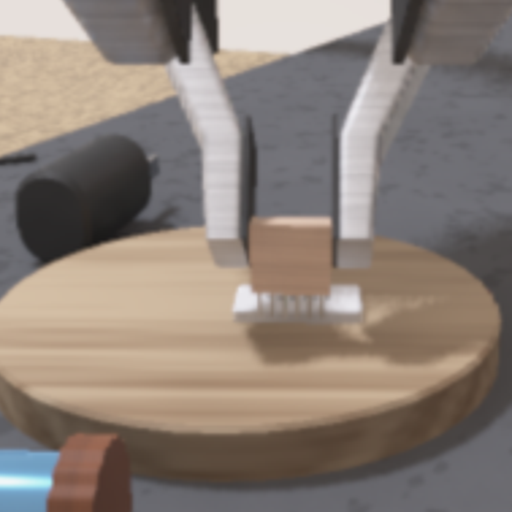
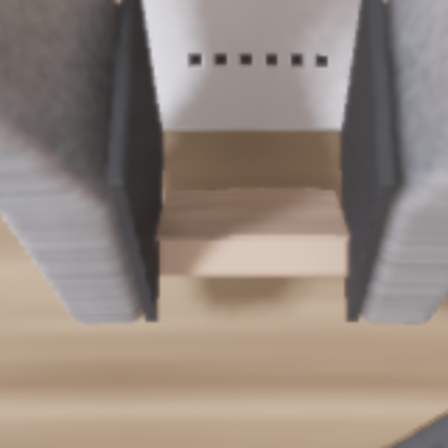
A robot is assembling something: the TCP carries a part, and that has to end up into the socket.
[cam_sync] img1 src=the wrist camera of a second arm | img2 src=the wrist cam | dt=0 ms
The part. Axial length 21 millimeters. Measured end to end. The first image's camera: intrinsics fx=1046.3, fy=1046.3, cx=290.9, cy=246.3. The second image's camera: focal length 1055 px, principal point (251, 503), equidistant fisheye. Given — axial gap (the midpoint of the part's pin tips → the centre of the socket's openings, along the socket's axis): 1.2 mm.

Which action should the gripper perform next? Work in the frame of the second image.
Swing the part's back end 4° toward the top of the picture, pivoting on its tip. Shift the part 1.0 mm right and 13.4 mm toward the top of the picture. Then slide it straight in.
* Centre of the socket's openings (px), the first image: (298, 297)
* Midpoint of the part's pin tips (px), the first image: (290, 317)
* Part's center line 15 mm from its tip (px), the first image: (290, 250)
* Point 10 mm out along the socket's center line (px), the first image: (297, 254)
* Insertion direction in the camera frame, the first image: [0.02, 0.94, 0.34]
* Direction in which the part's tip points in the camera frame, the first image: [0.00, 0.92, 0.40]
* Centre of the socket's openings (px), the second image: (258, 60)
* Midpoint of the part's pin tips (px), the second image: (249, 190)
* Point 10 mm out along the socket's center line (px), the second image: (259, 68)
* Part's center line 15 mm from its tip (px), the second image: (251, 234)
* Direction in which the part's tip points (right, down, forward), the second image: [-0.02, -0.53, 0.85]
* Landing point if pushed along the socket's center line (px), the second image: (249, 188)
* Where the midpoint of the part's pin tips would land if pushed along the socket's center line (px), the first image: (290, 322)

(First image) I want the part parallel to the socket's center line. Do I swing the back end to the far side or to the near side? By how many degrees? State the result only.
4° to the far side

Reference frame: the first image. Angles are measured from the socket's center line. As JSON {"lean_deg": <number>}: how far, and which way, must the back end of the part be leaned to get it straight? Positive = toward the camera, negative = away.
{"lean_deg": -4}

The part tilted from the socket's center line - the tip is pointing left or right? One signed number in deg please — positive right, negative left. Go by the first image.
-1
